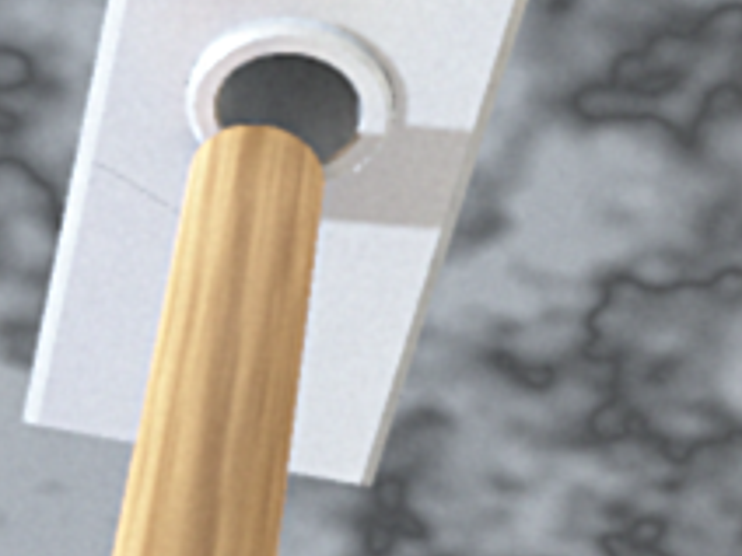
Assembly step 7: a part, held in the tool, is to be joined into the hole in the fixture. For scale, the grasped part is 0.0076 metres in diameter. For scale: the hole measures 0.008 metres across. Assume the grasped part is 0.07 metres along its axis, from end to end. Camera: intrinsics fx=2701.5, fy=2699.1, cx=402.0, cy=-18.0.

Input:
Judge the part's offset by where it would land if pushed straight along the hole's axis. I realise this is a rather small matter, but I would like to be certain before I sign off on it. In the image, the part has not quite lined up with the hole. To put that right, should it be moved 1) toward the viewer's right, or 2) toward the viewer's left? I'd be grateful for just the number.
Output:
1

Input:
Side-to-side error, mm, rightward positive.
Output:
-1.3 mm

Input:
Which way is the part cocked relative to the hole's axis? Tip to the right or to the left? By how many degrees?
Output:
1 degree right

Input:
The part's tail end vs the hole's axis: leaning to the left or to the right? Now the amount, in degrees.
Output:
1 degree left
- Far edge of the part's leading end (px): (250, 233)
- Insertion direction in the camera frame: [0.04, -0.59, 0.80]
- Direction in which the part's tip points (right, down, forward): [0.05, -0.53, 0.84]
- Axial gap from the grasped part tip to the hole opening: 0.4 mm

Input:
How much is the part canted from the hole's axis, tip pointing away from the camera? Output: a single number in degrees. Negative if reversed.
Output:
4
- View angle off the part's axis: 37 degrees
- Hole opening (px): (289, 111)
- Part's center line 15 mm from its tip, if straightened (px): (233, 371)

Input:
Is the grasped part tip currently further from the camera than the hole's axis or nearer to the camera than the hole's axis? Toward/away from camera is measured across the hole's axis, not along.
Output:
Further
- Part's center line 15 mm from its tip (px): (228, 355)
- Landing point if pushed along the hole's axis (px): (257, 175)
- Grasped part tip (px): (257, 180)
